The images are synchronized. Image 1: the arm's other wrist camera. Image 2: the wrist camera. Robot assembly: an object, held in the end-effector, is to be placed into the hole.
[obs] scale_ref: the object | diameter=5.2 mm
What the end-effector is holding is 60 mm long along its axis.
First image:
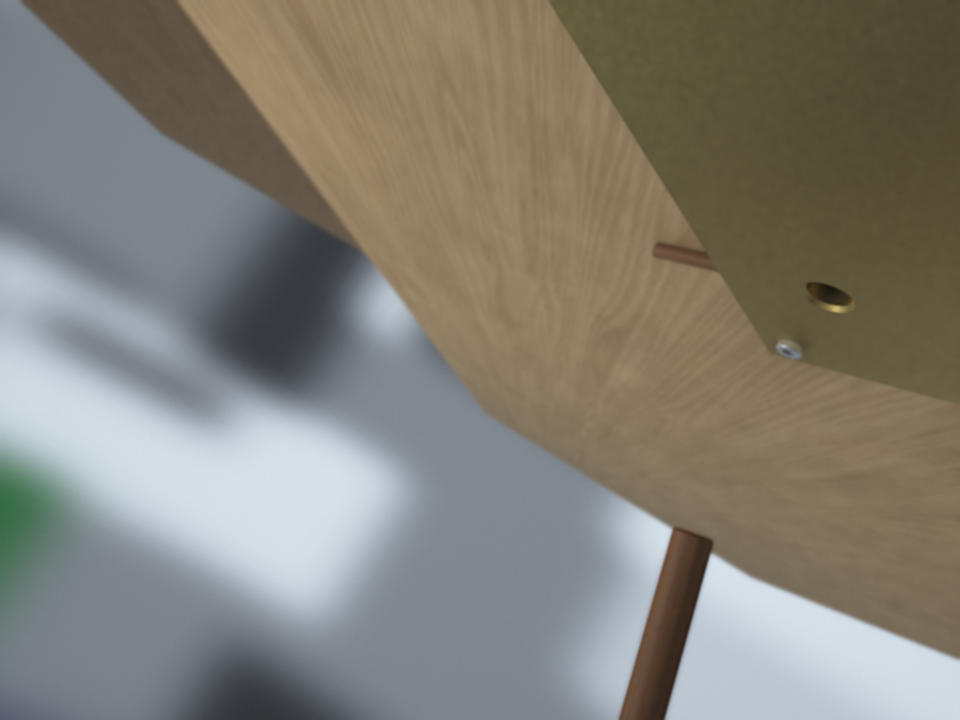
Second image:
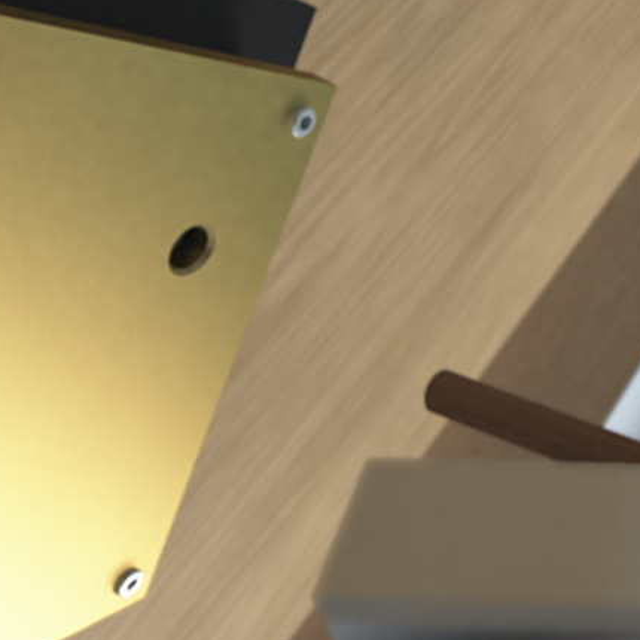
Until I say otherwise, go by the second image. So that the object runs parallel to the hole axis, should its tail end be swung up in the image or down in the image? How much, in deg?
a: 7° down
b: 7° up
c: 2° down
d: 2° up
a
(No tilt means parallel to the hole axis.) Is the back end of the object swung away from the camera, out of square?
No
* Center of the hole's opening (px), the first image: (826, 297)
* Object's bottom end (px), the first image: (693, 533)
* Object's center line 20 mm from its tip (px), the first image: (650, 688)
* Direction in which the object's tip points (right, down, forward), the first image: [0.31, -0.95, 0.10]
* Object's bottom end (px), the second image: (437, 390)
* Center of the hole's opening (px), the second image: (192, 249)
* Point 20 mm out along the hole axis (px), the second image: (321, 323)
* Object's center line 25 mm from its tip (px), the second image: (626, 462)
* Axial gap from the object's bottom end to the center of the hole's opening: 37 mm
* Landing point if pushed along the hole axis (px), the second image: (192, 250)
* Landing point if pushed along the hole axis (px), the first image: (826, 297)
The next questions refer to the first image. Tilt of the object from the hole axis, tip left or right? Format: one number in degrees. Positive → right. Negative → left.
-13
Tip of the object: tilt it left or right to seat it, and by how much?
Right by 13°
